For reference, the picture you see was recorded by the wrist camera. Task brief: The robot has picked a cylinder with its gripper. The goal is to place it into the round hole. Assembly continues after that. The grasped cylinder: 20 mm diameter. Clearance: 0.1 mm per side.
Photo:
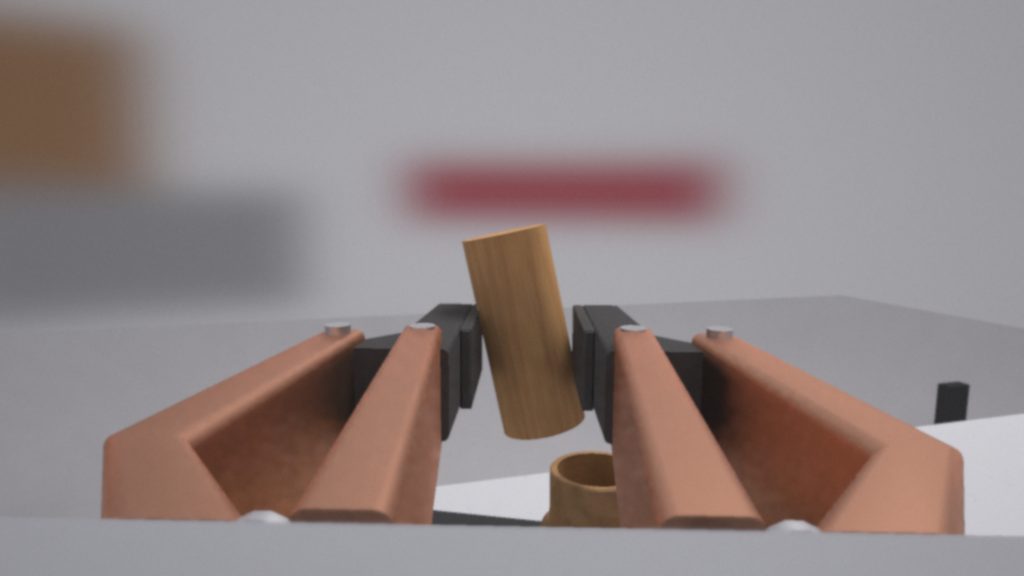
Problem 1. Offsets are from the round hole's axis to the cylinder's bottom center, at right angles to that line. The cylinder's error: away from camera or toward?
Toward the camera.
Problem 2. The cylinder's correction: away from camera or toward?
Away from the camera.
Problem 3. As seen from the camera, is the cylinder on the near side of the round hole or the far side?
near
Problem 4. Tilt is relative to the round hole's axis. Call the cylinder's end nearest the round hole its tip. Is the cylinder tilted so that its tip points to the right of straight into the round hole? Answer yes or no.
yes
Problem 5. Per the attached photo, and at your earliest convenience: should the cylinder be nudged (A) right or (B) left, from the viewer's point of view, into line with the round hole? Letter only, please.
A
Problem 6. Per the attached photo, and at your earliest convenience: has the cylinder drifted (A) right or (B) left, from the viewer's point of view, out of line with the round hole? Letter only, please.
B
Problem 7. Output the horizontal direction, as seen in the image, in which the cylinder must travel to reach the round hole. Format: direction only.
right
